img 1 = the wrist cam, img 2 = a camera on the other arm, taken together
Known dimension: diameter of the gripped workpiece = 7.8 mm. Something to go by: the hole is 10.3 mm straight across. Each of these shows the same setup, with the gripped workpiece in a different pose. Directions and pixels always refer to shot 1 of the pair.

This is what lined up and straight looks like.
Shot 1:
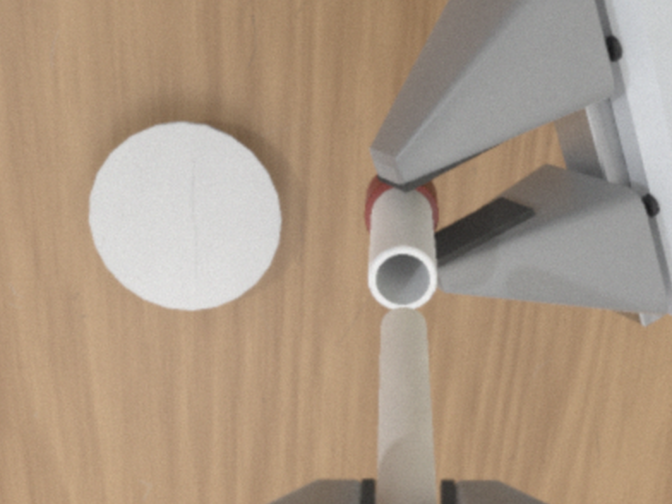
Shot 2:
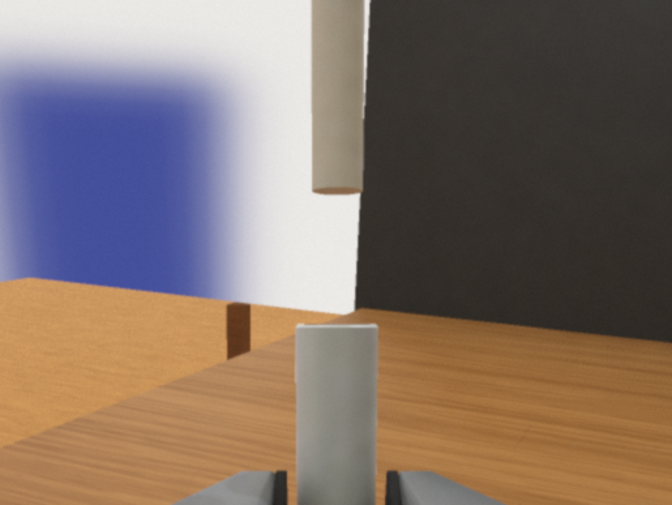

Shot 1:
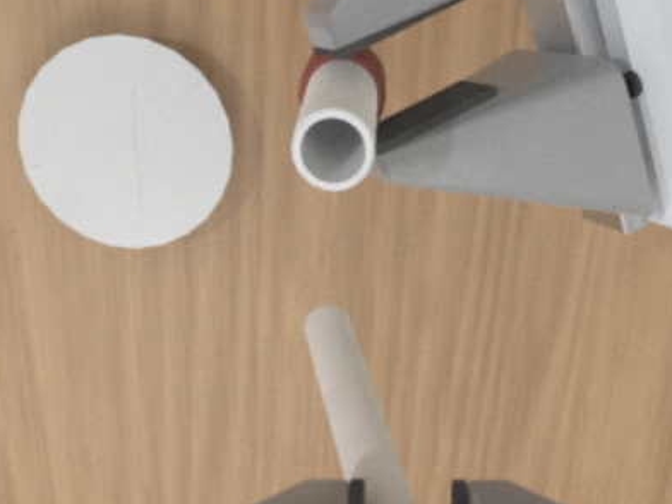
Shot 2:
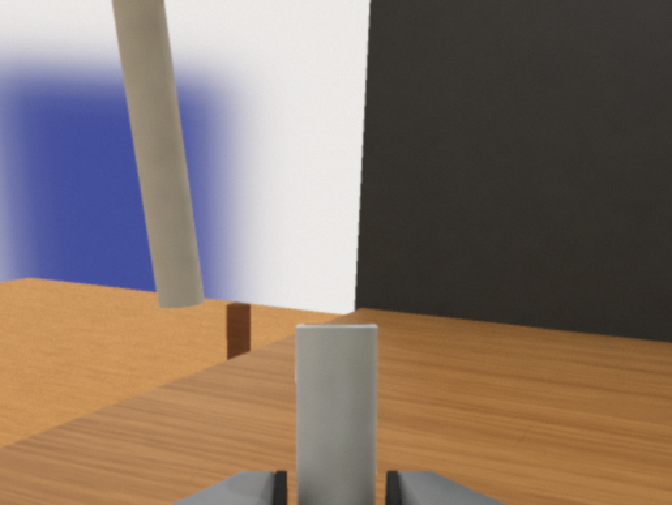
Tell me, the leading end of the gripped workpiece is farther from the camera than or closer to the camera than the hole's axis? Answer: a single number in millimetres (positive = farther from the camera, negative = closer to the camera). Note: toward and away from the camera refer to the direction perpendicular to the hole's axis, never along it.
+28.5
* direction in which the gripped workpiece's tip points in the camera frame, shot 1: [-0.19, -0.55, 0.81]

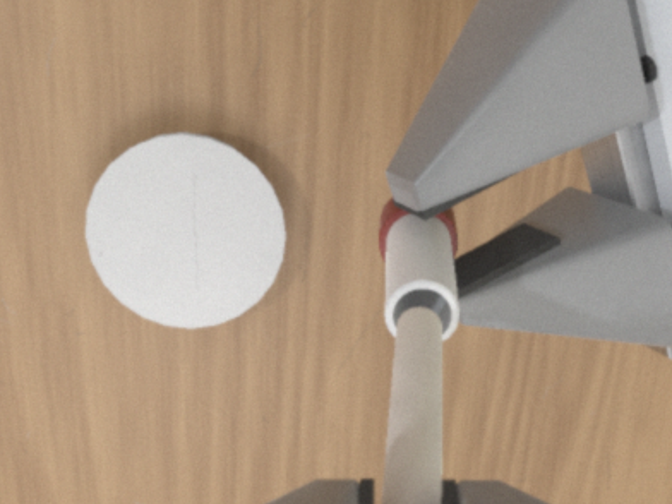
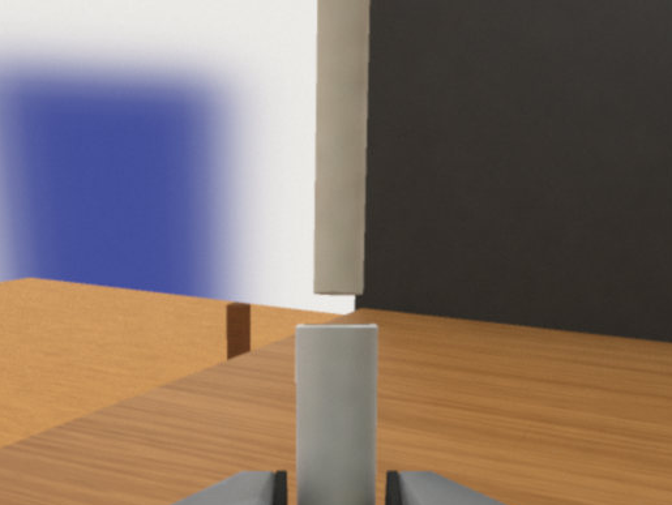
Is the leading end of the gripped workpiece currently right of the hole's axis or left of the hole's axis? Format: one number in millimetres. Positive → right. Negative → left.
-0.6
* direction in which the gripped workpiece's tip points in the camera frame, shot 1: [0.04, -0.55, 0.84]

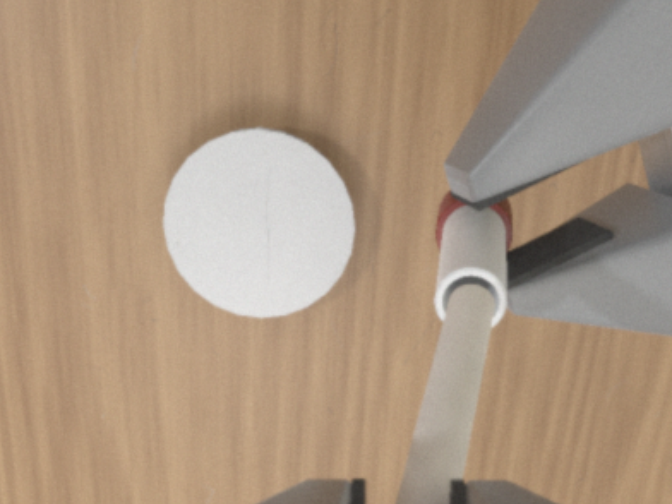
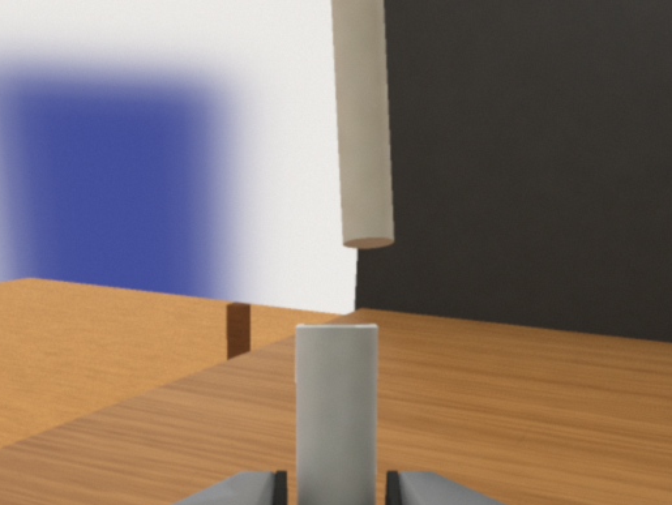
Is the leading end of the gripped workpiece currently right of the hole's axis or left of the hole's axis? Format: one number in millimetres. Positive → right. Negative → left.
+0.2
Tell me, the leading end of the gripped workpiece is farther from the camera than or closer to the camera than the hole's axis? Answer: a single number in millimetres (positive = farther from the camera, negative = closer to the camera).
-5.1
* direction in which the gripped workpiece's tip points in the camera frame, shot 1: [0.17, -0.61, 0.77]

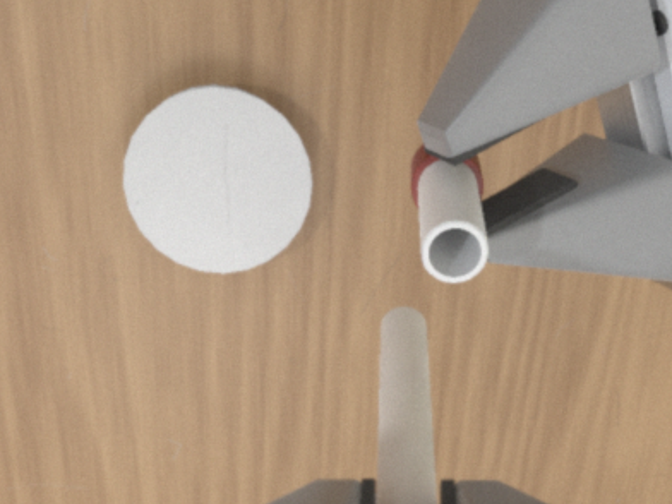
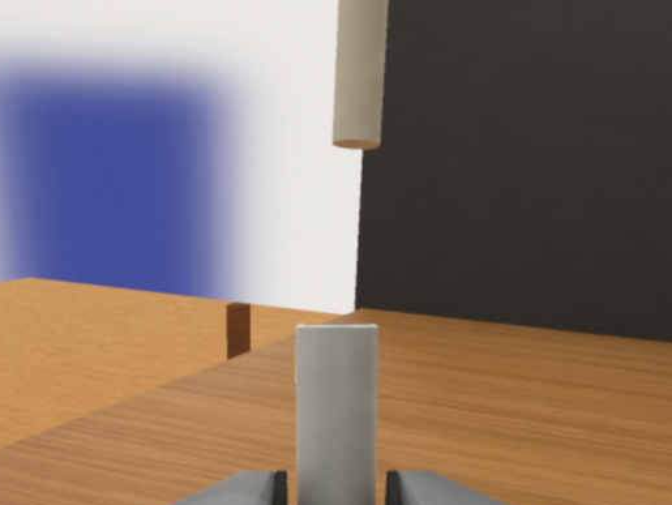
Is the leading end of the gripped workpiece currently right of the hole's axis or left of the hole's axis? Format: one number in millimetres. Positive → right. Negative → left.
-10.1
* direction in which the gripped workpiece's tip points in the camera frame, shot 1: [0.00, -0.55, 0.84]

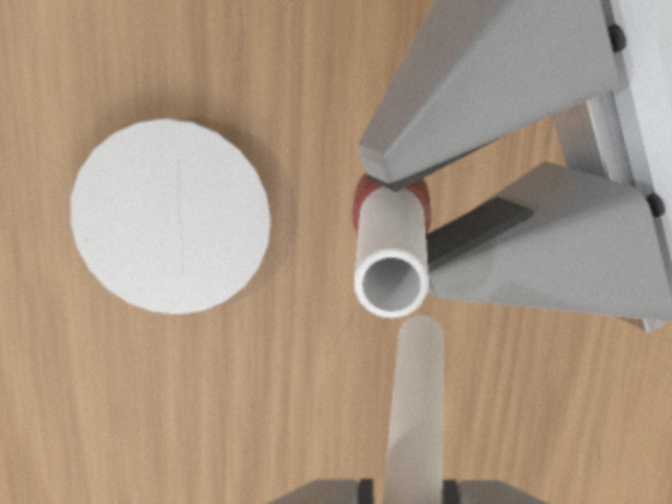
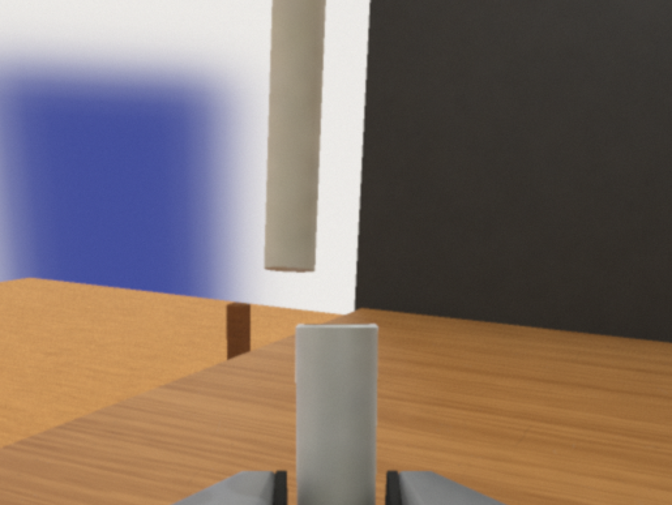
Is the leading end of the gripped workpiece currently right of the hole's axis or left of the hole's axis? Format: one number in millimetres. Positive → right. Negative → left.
+4.9
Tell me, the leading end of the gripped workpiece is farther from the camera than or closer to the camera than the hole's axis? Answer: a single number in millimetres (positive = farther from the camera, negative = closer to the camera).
+5.9
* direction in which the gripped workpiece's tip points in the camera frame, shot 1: [0.05, -0.53, 0.85]
